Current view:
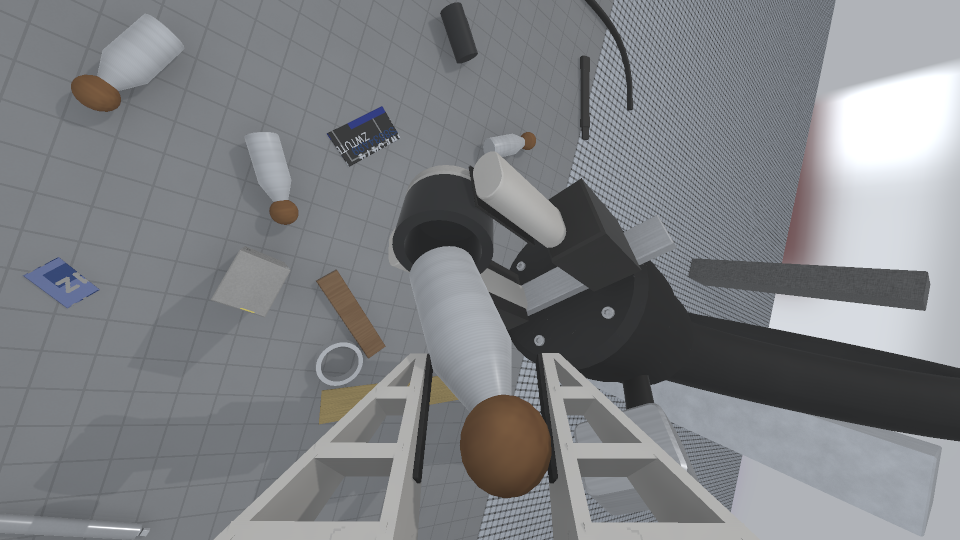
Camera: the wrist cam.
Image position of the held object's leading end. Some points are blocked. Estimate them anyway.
x=442, y=271
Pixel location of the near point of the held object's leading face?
x=444, y=246
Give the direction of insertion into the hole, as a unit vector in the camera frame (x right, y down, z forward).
[0.02, -0.73, 0.68]
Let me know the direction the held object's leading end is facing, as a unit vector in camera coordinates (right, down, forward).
[-0.32, -0.66, 0.68]
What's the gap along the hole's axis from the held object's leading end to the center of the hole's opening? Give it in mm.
5.3 mm
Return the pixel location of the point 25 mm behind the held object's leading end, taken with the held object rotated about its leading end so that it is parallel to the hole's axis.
x=431, y=349
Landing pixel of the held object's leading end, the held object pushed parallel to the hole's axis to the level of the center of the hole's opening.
x=444, y=258
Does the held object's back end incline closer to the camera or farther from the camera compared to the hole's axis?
Closer
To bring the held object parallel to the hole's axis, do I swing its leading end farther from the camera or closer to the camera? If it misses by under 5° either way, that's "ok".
Closer
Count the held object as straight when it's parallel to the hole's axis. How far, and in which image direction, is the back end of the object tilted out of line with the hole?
18.9° to the right
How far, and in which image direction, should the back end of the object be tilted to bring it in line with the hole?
18.9° to the left
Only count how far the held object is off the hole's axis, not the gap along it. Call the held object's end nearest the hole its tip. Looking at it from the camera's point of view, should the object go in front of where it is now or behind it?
front
